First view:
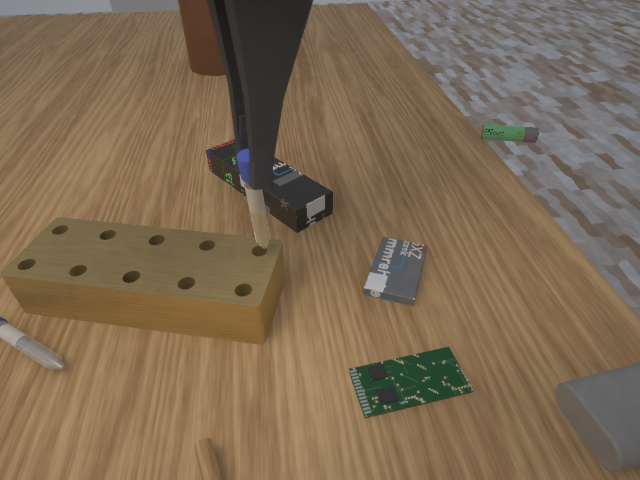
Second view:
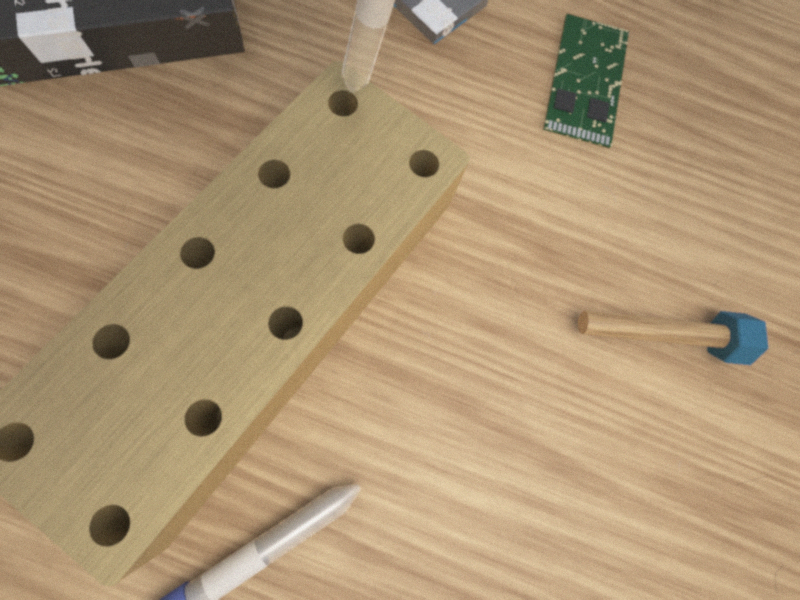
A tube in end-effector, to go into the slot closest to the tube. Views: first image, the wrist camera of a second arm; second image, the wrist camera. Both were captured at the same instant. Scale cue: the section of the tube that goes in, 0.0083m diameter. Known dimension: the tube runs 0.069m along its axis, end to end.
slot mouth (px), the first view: (259, 250)
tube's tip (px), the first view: (264, 247)
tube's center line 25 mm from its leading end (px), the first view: (259, 218)
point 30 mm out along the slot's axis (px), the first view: (254, 209)
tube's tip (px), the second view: (352, 89)
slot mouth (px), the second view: (343, 103)
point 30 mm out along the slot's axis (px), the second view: (340, 29)
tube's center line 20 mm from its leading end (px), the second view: (362, 48)
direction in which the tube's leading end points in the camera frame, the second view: [-0.24, 0.14, 0.96]
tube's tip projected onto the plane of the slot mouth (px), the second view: (352, 96)
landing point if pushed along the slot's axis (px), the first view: (265, 252)

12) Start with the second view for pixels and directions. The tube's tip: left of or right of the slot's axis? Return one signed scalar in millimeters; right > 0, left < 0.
2.9

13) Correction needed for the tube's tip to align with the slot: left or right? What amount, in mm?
2.9 mm left

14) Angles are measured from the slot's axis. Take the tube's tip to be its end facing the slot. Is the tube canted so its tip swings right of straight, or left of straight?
Left

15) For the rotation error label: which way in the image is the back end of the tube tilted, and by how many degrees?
Right, 8°

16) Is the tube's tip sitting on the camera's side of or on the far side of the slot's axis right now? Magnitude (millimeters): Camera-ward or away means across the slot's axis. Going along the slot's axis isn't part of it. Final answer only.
2.5 mm to the far side

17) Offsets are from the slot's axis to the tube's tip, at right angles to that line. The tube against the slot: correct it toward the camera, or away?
toward the camera

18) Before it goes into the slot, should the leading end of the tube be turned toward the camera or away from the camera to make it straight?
toward

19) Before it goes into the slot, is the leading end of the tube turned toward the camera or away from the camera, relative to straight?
away
